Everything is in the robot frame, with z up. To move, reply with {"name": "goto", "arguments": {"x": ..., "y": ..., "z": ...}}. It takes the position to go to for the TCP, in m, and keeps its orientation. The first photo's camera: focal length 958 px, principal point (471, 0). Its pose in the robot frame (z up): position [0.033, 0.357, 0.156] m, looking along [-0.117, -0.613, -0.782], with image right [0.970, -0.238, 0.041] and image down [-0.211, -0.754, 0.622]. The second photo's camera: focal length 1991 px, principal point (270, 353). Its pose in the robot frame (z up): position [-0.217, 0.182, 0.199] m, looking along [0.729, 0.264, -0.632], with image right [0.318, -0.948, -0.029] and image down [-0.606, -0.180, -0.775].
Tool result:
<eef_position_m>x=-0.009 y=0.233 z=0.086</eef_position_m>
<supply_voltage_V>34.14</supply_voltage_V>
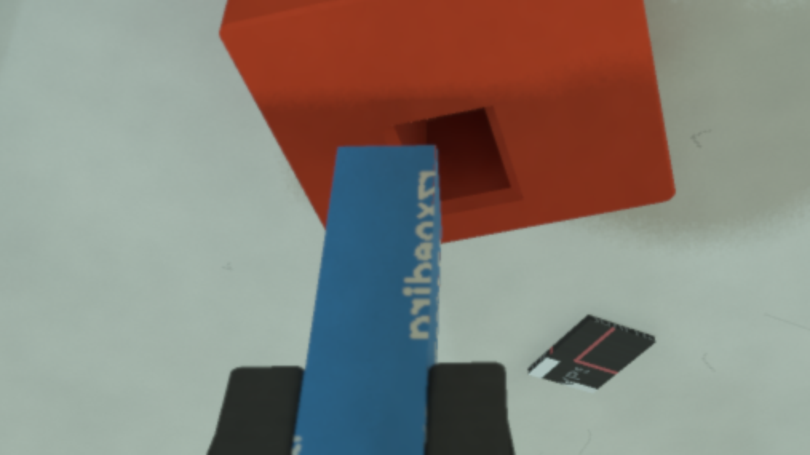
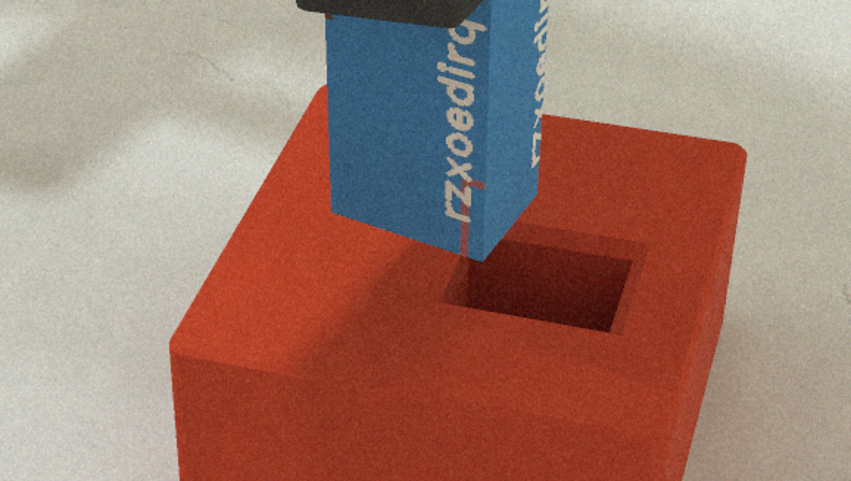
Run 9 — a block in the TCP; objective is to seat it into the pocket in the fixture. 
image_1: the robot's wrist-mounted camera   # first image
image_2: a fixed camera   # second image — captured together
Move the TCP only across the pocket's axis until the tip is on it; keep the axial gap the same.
{"name": "goto", "arguments": {"x": -0.001, "y": 0.220, "z": 0.086}}
